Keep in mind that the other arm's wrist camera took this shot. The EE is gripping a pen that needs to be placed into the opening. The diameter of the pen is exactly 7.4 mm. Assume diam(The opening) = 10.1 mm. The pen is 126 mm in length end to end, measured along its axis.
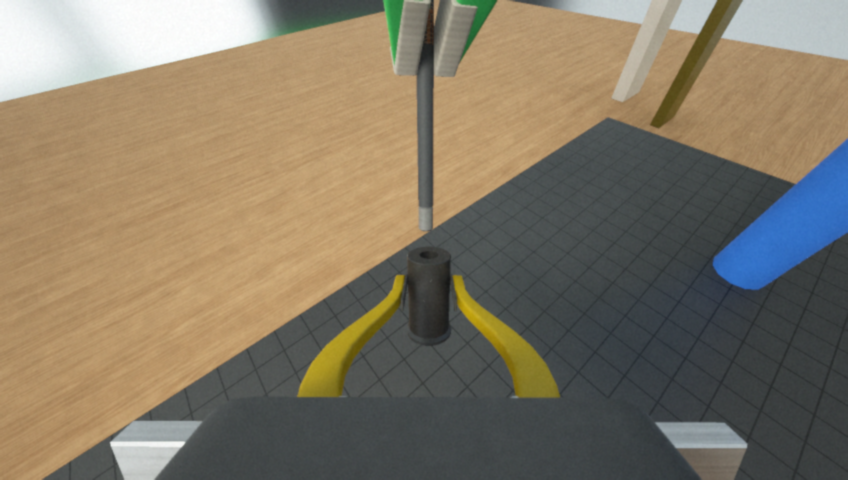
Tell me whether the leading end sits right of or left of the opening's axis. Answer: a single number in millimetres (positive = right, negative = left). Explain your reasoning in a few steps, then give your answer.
Leading end at [425, 229], opening at [428, 254]
Gap along the axis ≈ 15.0 mm
Pushed straight in, it lands at [426, 256]
Its miss has a component of 2.9 px left
Scale that way ≈ 1.88 px/mm
Offset = 2.9 / 1.88 = 1.5 mm
Answer: -1.5
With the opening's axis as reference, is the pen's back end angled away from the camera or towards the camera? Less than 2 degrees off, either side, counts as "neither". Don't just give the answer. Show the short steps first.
If it were straight, the pen would be seen about 70° from end-on
It's seen about 70° from end-on
Its back end leans 70 - 70 = 0°
Answer: neither
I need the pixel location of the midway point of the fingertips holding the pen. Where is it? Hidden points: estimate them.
[422, 62]
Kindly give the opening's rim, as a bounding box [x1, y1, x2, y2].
[419, 251, 438, 258]
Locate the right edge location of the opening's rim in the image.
[438, 254]
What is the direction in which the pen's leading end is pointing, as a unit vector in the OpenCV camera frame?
[0.00, 0.93, 0.37]
